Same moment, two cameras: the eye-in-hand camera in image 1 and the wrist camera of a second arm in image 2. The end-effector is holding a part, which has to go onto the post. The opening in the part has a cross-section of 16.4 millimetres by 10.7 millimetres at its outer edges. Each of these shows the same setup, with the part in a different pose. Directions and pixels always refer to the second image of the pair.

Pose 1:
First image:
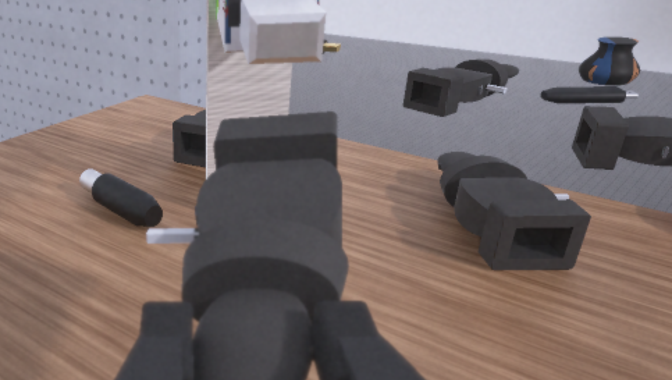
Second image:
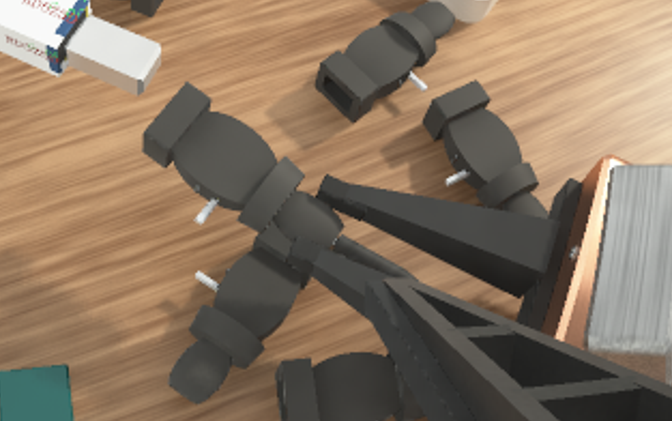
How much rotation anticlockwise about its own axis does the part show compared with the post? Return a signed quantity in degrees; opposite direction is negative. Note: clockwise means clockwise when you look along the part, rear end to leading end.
7
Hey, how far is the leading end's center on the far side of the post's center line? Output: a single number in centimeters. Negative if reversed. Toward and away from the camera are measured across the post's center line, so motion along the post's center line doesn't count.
2.01
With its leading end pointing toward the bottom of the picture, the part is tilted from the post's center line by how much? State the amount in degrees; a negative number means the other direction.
-12
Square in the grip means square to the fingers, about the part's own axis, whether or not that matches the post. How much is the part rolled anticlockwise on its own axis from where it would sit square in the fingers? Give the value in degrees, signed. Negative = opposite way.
7
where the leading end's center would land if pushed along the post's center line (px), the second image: (151, 111)
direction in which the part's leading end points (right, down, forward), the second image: [-0.78, -0.57, 0.24]

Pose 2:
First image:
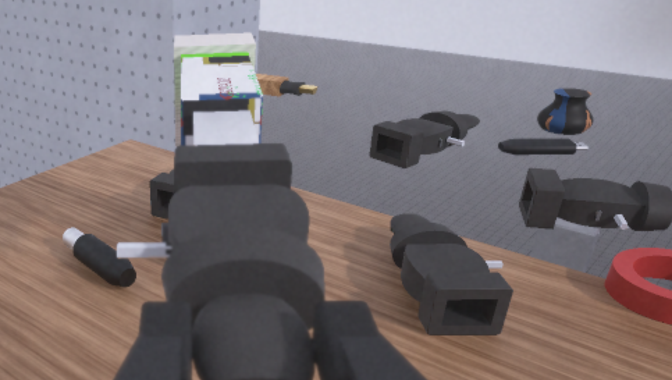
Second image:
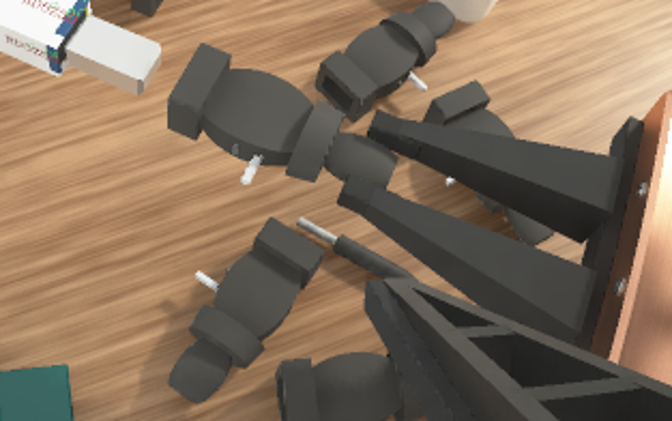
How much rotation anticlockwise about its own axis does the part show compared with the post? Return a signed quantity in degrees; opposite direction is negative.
0
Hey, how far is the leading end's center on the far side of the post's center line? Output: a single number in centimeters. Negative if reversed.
0.00
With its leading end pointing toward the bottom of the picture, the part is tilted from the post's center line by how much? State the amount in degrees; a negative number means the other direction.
0
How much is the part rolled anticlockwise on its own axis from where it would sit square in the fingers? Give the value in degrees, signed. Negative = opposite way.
0
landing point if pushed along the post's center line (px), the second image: (152, 71)
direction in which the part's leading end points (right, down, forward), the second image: [-0.88, -0.39, 0.27]

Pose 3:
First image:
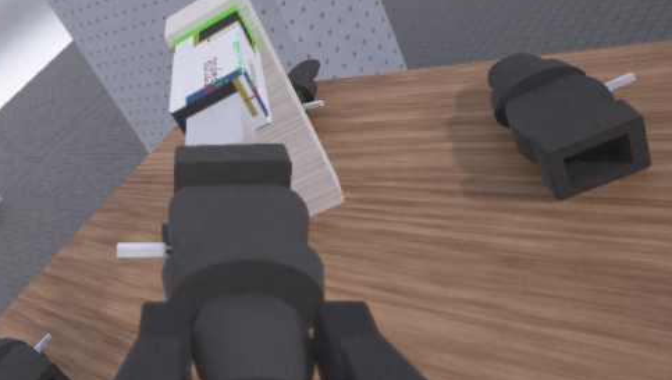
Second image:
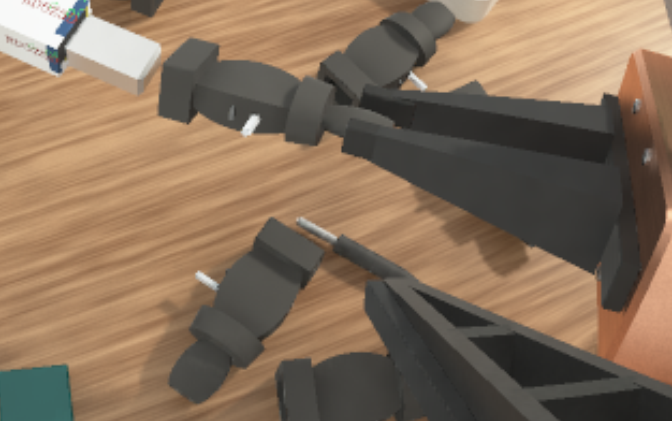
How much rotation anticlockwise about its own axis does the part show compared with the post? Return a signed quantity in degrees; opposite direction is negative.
-29
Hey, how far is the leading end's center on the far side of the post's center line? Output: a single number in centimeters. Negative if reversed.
0.04
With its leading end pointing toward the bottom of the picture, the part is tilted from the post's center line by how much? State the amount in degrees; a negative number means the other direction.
8
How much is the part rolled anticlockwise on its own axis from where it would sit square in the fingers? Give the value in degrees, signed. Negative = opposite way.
0
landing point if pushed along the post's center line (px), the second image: (154, 67)
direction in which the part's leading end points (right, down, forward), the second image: [-0.91, -0.25, 0.32]
